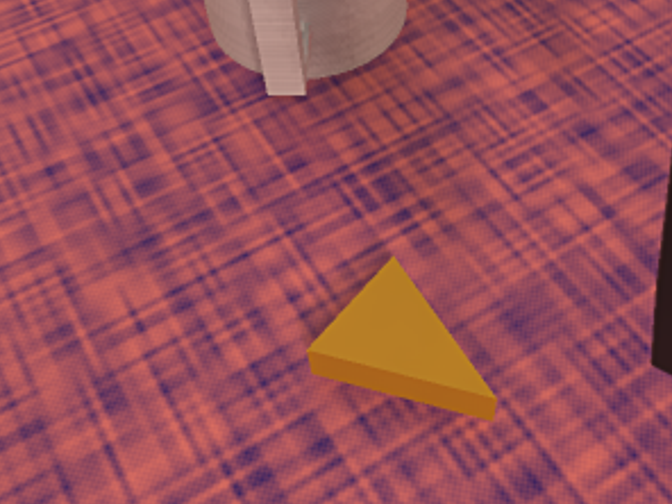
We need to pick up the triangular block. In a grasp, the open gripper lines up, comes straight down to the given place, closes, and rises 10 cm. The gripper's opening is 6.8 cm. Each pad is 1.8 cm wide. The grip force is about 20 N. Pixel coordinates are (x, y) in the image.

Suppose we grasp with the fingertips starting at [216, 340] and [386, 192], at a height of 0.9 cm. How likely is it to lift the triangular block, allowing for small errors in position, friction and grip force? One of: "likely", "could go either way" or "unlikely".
unlikely
